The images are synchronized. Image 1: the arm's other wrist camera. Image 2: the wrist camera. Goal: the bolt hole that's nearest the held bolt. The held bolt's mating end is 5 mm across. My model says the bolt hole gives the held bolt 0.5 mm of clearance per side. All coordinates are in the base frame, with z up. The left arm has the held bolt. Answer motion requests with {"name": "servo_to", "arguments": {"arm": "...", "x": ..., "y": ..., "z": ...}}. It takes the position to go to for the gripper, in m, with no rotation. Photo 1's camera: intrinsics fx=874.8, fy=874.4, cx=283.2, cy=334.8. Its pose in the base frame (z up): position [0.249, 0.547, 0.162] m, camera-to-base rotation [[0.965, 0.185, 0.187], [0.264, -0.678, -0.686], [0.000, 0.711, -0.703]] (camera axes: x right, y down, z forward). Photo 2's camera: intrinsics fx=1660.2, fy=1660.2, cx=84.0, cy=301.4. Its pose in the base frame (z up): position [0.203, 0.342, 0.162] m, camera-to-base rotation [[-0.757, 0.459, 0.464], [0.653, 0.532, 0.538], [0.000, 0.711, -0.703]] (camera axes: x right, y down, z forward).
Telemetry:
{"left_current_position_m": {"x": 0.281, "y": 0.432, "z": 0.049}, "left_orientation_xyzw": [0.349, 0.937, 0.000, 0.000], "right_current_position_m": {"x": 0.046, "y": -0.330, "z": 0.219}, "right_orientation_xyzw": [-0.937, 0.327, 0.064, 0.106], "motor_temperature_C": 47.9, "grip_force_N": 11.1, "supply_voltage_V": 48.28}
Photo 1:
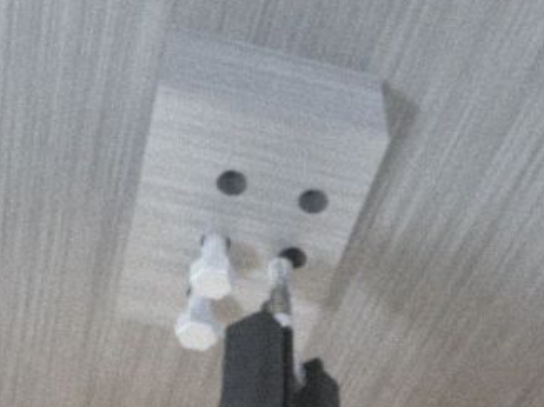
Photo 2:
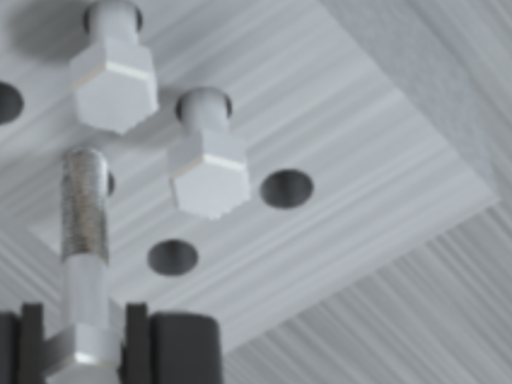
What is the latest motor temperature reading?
47.9 C

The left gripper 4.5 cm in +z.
{"name": "servo_to", "arguments": {"arm": "left", "x": 0.281, "y": 0.432, "z": 0.094}}

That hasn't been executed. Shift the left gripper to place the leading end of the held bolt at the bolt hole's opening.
{"name": "servo_to", "arguments": {"arm": "left", "x": 0.283, "y": 0.435, "z": 0.049}}
